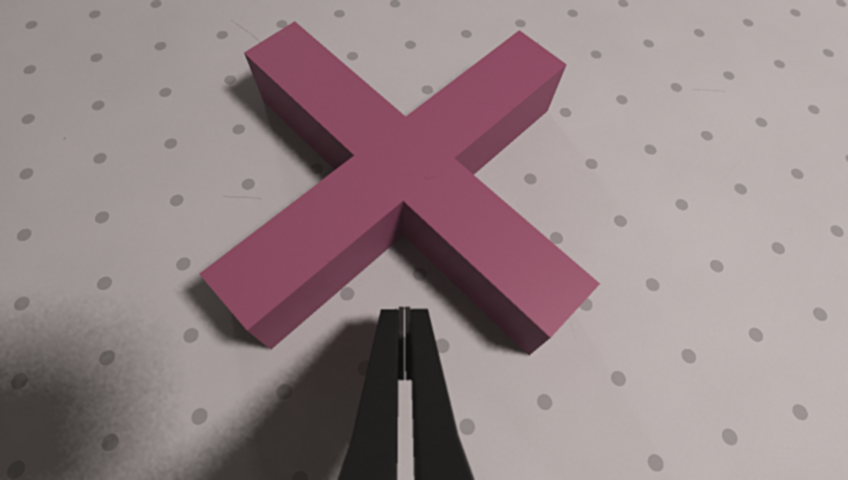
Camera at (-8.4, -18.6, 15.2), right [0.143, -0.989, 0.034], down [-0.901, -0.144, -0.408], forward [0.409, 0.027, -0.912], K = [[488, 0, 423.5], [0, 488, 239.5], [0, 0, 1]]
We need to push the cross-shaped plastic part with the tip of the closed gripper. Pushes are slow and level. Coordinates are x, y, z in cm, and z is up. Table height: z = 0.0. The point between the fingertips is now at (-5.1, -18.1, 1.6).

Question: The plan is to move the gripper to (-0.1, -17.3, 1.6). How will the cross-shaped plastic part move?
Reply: It slides along with almost no turn.

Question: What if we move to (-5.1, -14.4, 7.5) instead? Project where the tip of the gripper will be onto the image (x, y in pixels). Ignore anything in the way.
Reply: (195, 214)

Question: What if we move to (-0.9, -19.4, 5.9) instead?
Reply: (486, 120)
